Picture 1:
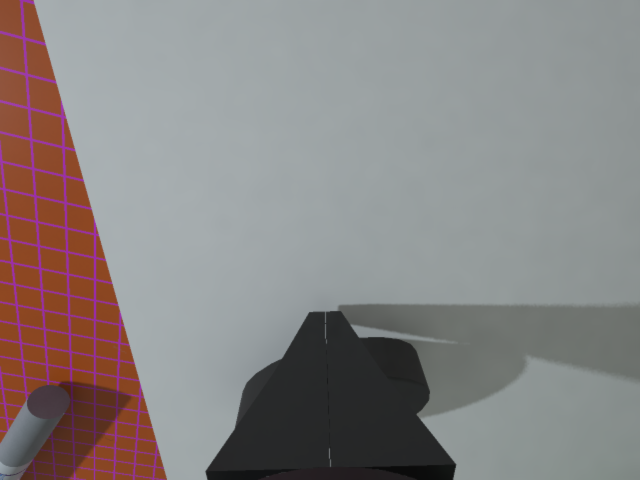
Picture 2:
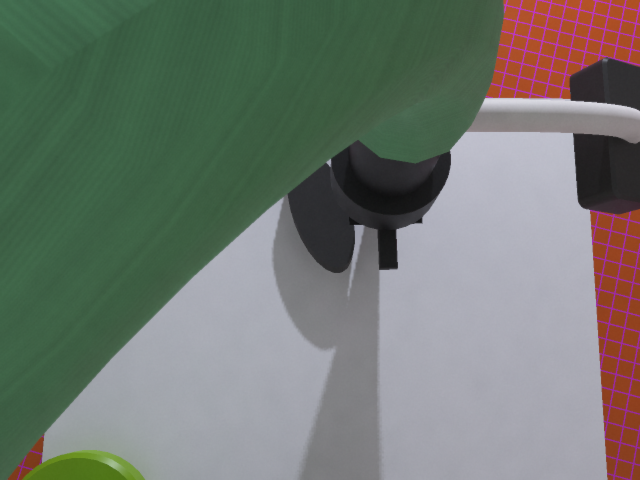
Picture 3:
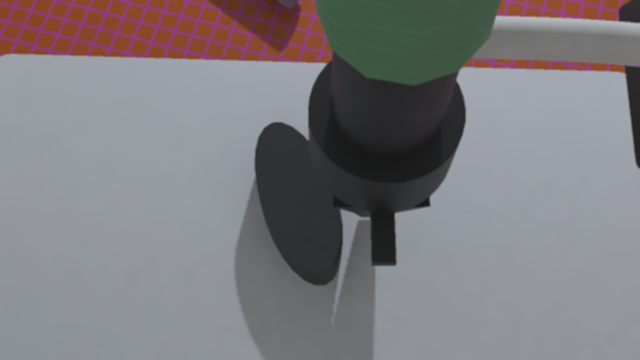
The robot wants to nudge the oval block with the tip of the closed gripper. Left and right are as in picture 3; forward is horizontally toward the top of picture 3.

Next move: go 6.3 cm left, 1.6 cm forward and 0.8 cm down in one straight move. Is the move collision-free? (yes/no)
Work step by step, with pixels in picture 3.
Path of the gripper's tip: (370, 206) to (247, 183)
Height above the table: 0.5 cm to -0.3 cm
After 0.9 cm, a finger hits the oval block at (340, 211).
Answer: no
